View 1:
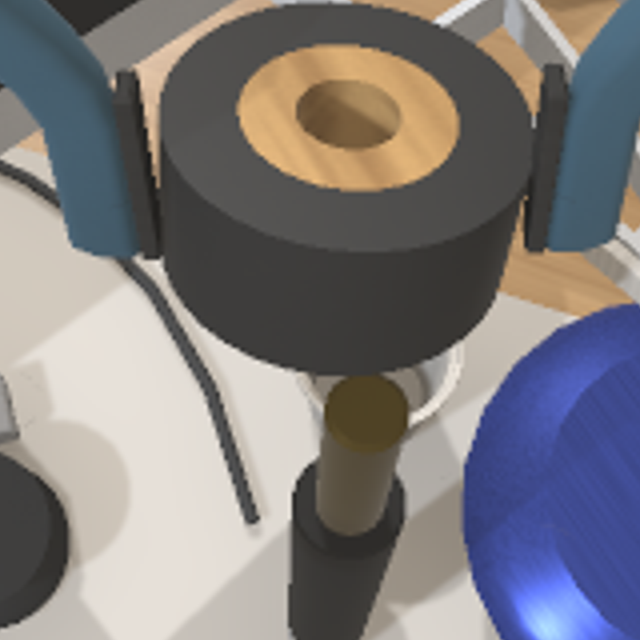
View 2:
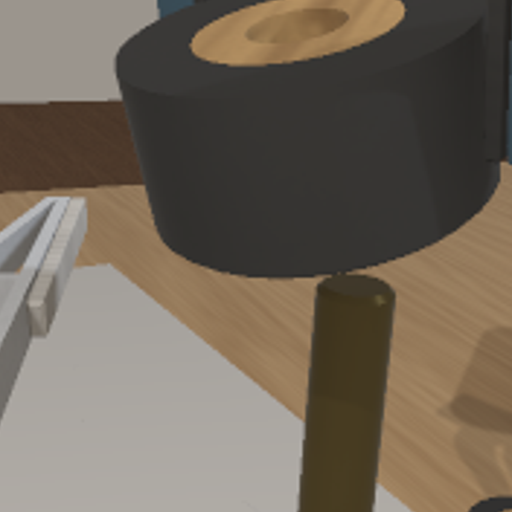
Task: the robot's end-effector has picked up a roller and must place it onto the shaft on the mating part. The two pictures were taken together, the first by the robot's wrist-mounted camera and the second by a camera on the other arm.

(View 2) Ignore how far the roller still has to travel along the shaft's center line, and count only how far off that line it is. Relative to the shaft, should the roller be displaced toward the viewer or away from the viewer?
Away from the viewer
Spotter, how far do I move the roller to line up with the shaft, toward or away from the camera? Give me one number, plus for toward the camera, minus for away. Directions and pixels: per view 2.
-13.3 mm
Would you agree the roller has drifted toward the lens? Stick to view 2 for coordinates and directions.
Yes
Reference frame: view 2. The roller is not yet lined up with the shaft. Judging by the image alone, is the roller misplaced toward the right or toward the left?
Toward the left
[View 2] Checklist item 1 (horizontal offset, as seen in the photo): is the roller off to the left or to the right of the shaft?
Left
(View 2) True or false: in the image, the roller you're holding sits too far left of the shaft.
True
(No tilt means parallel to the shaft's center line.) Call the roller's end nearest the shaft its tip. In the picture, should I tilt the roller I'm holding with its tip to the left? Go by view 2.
Yes
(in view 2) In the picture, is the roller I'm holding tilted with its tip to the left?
No
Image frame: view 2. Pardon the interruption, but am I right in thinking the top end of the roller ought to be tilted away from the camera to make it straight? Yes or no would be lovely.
Yes
